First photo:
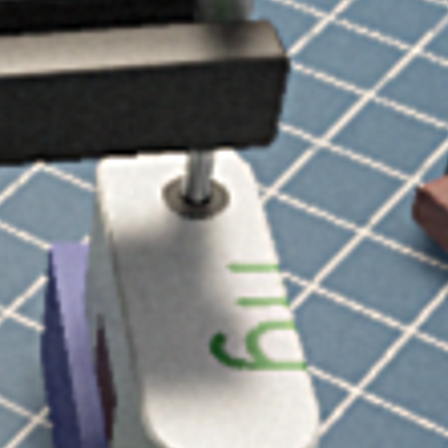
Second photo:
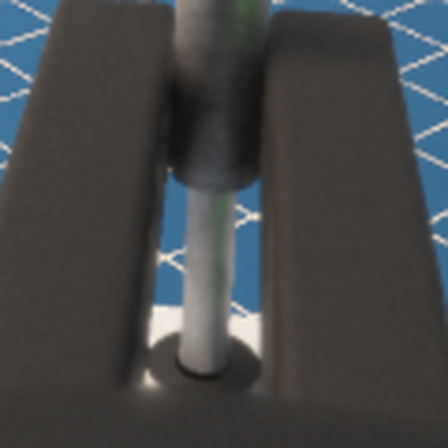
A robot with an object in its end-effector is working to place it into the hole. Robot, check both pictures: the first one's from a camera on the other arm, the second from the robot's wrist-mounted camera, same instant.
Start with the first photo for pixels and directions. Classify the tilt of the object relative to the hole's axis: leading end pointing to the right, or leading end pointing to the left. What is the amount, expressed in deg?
0°
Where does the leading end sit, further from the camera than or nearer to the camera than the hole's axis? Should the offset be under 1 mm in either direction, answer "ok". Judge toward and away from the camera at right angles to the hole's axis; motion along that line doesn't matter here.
ok
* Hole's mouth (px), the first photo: [195, 195]
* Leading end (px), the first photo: [194, 195]
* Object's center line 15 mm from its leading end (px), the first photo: [209, 102]
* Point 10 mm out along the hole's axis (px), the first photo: [205, 134]
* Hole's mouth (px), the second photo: [203, 364]
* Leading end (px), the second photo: [203, 363]
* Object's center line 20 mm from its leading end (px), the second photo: [215, 146]
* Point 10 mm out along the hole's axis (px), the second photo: [208, 258]
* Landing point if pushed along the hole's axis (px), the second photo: [203, 365]
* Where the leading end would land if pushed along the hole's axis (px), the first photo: [194, 196]
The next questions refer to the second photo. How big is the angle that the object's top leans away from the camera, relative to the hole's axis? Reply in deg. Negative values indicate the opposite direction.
0
